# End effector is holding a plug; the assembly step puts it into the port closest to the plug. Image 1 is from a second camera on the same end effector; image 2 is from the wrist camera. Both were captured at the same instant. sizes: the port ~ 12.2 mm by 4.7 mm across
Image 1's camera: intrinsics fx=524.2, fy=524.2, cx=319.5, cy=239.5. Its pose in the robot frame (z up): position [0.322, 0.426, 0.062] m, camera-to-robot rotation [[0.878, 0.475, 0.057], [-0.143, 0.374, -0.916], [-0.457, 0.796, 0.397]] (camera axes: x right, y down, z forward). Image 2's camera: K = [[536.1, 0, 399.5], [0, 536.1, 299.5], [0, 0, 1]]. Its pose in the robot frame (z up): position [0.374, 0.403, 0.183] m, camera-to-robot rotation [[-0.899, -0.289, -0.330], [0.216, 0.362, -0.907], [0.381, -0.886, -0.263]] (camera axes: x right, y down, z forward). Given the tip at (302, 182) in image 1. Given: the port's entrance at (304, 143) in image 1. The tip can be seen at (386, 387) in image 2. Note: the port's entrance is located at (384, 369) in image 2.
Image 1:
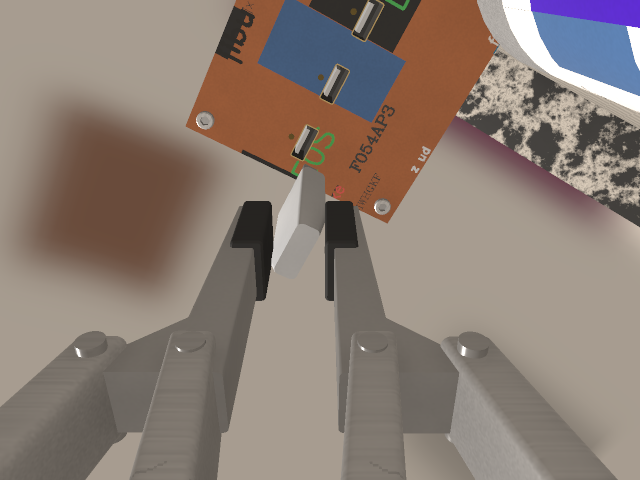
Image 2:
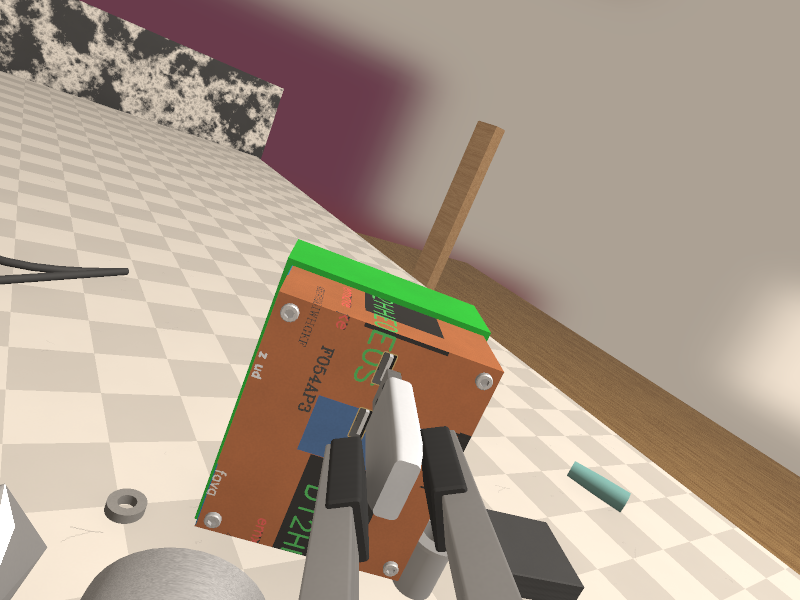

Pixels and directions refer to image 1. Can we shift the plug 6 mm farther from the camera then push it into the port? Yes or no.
No. That move goes the wrong way. Shift the plug 6 mm closer to the camera. Then push it straight in.
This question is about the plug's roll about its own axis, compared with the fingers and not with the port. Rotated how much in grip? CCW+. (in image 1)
-27°
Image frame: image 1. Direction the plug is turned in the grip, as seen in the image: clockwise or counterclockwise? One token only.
clockwise
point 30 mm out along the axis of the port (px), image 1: (302, 170)
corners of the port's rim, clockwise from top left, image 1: (306, 124), (318, 130), (302, 160), (291, 154)
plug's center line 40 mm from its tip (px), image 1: (297, 238)
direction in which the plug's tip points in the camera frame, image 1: [0.00, -0.45, 0.89]
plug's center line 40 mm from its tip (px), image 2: (394, 469)
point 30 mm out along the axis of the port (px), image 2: (388, 414)
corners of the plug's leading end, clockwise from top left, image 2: (387, 367), (401, 372), (385, 406), (371, 402)
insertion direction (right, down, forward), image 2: [-0.07, -0.31, 0.95]
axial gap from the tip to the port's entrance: 25 mm
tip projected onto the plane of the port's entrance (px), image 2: (383, 353)
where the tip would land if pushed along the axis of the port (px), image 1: (304, 158)
